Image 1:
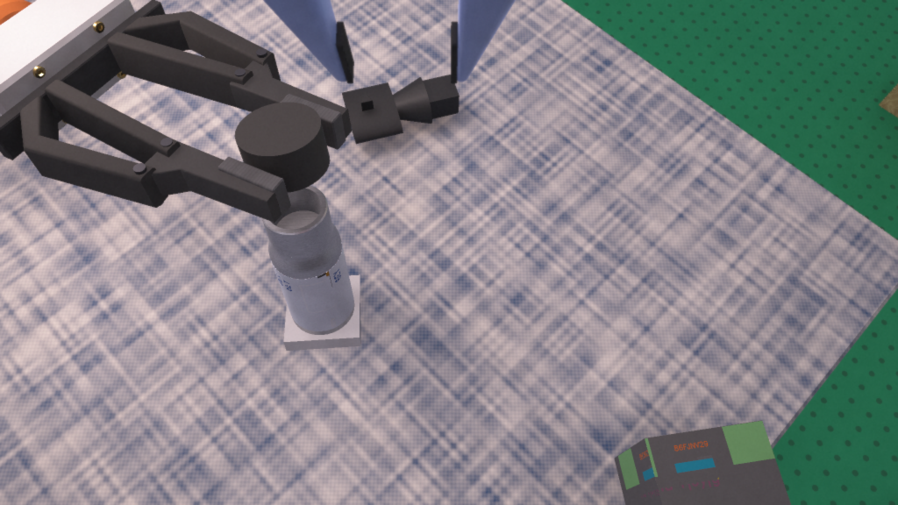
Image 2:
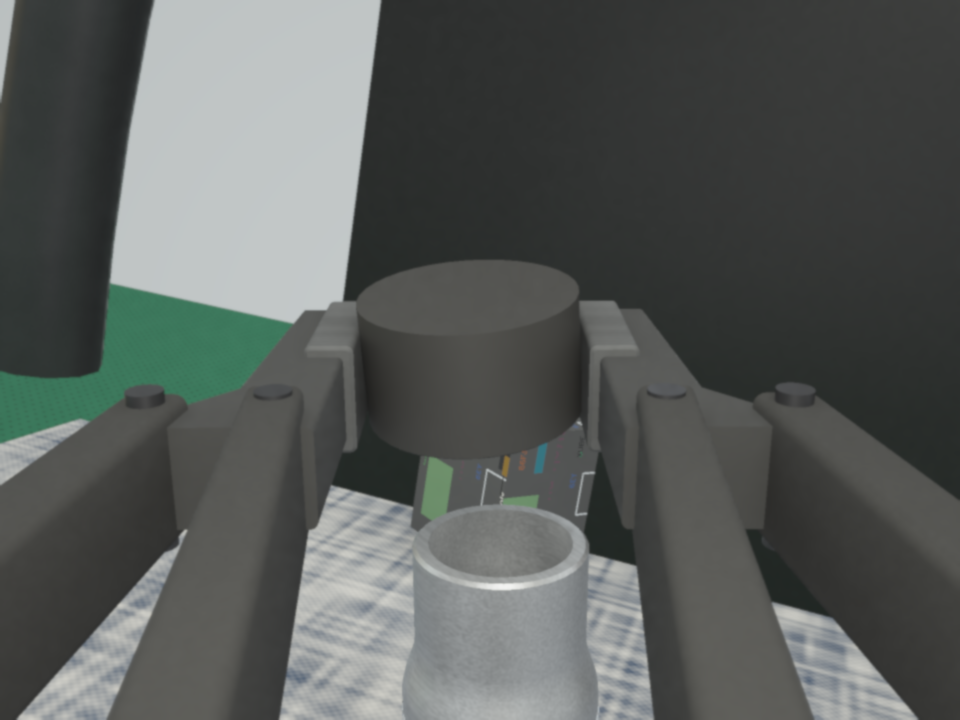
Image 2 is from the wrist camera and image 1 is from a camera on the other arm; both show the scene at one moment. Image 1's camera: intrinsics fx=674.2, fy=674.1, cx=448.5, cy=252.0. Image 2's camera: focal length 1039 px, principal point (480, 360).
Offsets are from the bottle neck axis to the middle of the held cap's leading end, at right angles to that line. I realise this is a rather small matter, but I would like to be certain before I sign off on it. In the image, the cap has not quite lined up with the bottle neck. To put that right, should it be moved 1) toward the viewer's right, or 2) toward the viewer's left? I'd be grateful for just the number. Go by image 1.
2
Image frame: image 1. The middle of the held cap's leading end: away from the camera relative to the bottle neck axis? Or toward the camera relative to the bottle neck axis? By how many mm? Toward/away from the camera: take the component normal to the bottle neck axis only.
Away, 2.6 mm
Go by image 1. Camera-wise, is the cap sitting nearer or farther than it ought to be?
farther
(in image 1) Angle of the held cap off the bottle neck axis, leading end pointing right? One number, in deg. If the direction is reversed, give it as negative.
1
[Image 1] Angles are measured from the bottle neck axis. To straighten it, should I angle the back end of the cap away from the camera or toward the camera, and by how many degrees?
Toward the camera, 6 degrees
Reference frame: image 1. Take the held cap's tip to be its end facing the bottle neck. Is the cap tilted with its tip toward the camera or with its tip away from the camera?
It's tilted 6° with its tip toward the camera.
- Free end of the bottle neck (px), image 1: (294, 207)
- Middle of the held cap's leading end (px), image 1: (289, 165)
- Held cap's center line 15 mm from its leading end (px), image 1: (280, 136)
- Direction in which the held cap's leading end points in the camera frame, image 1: [0.06, 0.66, 0.75]
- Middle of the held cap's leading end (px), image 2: (475, 409)
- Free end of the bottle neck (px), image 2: (500, 541)
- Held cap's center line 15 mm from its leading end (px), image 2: (469, 319)
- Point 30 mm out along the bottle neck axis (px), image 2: (501, 365)
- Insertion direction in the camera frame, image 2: [0.00, 0.95, 0.30]
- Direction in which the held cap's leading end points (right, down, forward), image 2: [0.06, 0.92, 0.39]
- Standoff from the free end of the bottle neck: 22.8 mm
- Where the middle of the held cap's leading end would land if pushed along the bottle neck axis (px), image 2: (476, 541)
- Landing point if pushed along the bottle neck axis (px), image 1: (299, 201)
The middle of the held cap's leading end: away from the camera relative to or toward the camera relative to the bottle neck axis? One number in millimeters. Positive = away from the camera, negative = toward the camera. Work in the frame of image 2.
0.1
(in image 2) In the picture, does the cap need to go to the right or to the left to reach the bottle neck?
It needs to go to the right.
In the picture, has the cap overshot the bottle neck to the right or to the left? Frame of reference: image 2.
It has overshot to the left.
